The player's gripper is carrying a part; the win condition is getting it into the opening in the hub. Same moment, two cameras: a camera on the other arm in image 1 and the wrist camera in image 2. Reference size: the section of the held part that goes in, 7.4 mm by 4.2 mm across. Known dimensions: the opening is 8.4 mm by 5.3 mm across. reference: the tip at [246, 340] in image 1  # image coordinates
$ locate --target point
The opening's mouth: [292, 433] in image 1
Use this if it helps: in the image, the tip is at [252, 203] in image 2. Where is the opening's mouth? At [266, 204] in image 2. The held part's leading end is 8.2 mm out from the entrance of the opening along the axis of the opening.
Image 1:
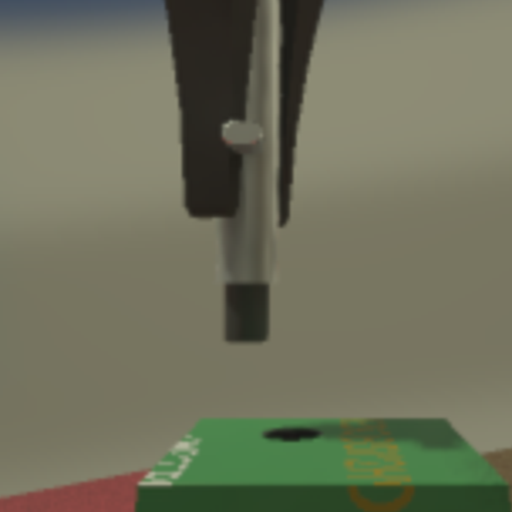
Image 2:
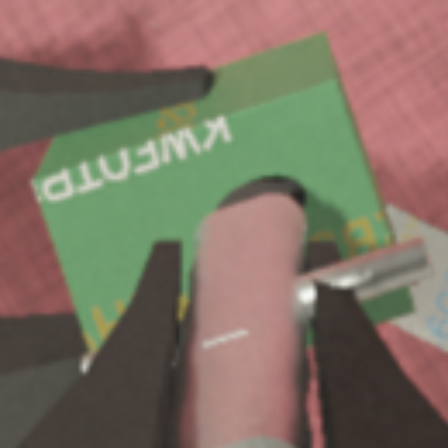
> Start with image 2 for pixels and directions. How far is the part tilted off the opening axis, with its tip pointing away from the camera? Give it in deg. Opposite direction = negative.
-1
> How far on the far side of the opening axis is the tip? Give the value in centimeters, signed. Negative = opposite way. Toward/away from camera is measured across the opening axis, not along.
-0.42
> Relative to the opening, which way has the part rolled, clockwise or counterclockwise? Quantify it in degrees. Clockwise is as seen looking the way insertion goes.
counterclockwise, 1°
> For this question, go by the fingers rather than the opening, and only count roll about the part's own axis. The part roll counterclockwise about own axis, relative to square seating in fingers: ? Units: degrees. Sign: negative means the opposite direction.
+20
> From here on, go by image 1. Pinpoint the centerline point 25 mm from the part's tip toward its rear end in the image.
[251, 80]
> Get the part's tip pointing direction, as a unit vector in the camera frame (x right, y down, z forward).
[0.00, 0.97, -0.24]
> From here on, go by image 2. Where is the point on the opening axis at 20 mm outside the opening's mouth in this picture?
[267, 327]
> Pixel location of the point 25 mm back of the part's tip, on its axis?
[239, 392]
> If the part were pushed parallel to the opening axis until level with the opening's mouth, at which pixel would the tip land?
[253, 163]
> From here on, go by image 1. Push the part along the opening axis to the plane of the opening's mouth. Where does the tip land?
[244, 433]
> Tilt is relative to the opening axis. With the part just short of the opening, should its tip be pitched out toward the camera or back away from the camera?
Out toward the camera
